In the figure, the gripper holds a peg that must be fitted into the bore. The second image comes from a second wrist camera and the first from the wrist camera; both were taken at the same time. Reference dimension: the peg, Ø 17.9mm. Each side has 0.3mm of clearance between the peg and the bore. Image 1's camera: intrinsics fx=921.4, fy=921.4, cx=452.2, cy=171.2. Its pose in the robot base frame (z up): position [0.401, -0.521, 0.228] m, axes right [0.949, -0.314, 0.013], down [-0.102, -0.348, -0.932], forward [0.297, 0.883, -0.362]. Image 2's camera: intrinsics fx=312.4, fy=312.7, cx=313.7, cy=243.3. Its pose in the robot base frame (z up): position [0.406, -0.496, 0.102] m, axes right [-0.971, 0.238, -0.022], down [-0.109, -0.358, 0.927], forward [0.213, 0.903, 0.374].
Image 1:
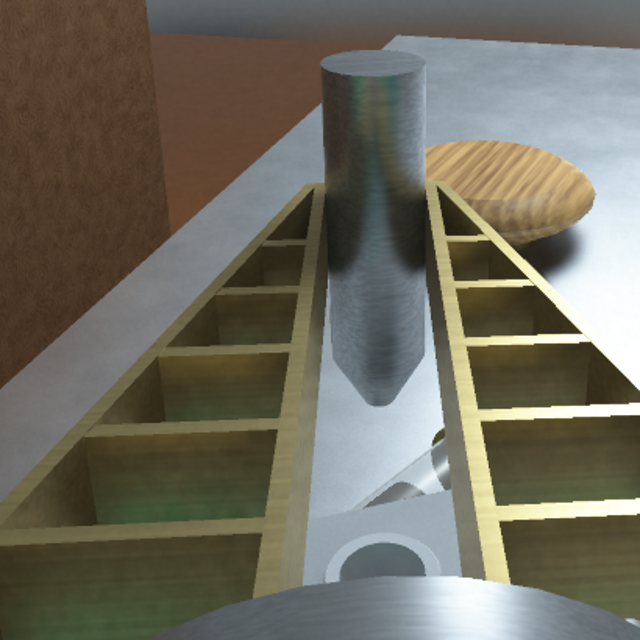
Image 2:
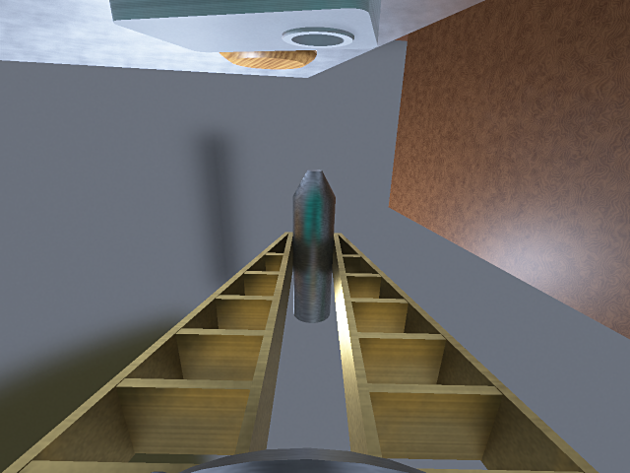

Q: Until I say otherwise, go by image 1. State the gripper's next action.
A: It's lined up and straight, so push it straight in.

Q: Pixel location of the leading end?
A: [379, 397]

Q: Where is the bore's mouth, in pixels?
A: [382, 574]

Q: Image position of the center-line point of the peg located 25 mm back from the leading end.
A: [377, 284]

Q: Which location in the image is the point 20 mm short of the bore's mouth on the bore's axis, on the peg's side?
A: [381, 499]

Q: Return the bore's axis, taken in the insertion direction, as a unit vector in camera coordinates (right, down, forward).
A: [-0.01, 0.93, 0.36]

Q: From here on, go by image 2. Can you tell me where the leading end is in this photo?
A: [314, 170]

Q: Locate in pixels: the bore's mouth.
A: [317, 40]

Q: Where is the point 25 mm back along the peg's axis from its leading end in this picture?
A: [313, 228]

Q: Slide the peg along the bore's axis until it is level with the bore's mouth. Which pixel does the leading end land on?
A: [317, 40]

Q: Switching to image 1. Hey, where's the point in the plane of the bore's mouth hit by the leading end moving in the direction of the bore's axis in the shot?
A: [382, 574]
